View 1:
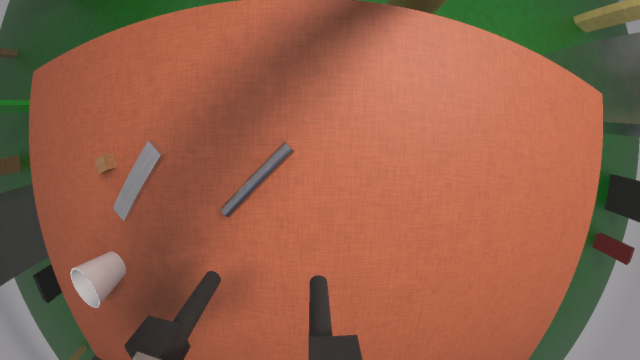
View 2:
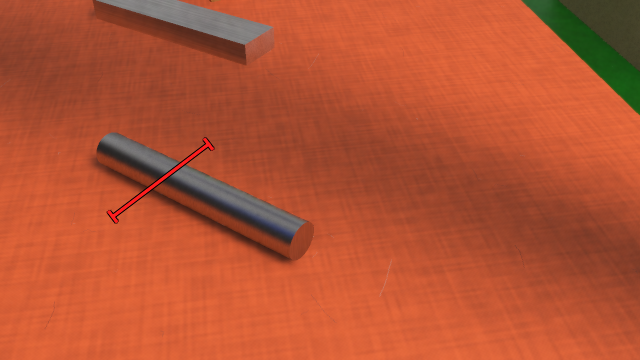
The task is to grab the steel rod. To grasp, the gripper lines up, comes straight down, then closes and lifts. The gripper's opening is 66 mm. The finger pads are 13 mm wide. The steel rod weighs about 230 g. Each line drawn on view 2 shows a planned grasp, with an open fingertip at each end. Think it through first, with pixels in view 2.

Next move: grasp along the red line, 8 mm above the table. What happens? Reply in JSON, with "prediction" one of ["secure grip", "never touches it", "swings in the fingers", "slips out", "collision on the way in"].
Open fingertips: (112, 216) and (208, 144)
Way in: clear.
The fingers overlap it by 10 mm from their tips.
Width at the pads: 16 mm
Once gripped, the pads press on it about 5° from head-on.
Weight: about 230 g
Center of mass: (197, 190), 21 mm horizontally from the middle of where it's gripped
The pads can hold that.
Answer: {"prediction": "secure grip"}
